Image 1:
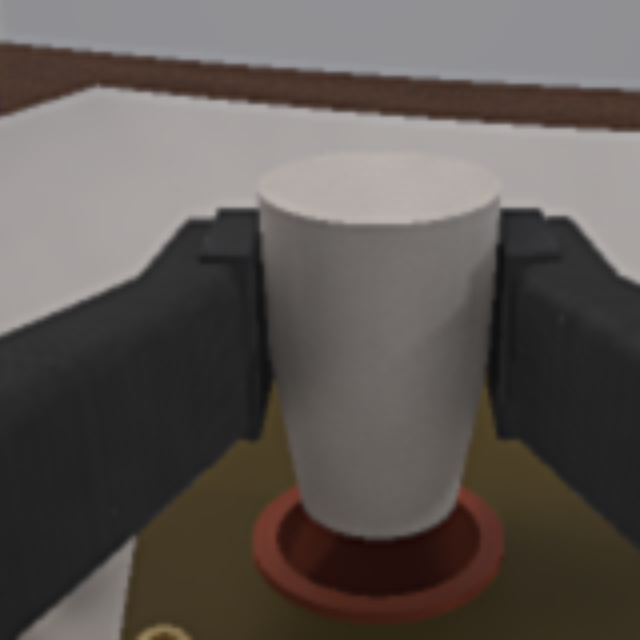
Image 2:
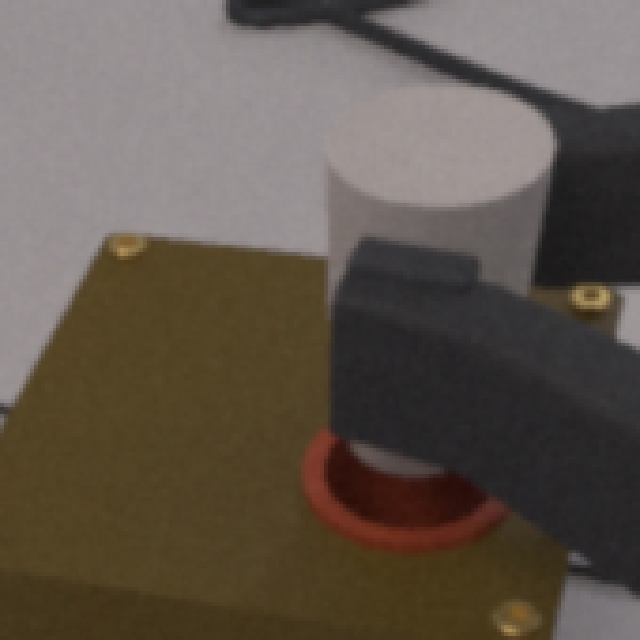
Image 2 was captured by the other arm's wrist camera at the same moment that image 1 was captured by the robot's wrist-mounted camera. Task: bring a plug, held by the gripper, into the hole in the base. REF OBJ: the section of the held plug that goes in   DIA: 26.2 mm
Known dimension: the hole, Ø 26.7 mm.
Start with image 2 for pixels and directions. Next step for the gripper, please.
It's lined up and straight, so slide it straight in.
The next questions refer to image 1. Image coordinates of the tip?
(378, 493)
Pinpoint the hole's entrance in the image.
(378, 534)
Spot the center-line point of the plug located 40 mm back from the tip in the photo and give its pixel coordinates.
(379, 207)
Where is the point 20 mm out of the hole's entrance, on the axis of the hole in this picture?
(379, 408)
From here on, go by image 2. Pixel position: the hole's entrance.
(411, 469)
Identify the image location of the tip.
(414, 431)
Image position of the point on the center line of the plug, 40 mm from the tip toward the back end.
(437, 165)
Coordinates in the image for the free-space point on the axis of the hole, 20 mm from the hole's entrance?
(420, 354)
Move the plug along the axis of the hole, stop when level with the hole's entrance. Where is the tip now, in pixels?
(411, 469)
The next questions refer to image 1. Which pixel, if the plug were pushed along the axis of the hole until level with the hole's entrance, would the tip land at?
(378, 534)
